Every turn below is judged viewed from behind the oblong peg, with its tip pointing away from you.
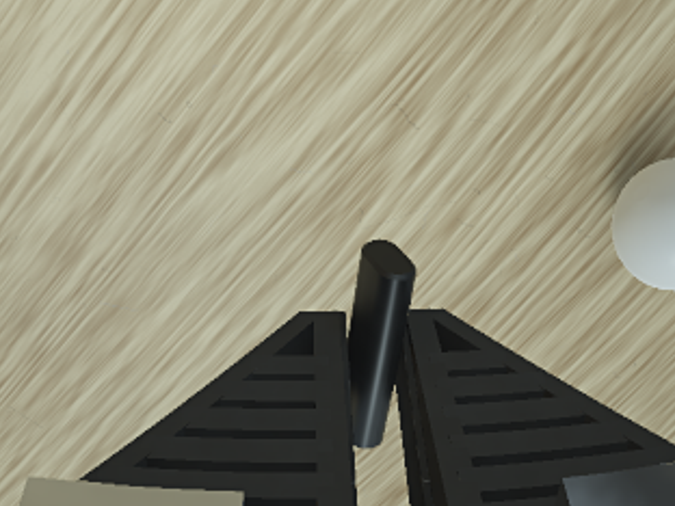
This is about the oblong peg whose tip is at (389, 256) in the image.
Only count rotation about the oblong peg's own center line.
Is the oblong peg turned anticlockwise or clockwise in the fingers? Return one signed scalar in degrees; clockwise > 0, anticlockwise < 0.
25
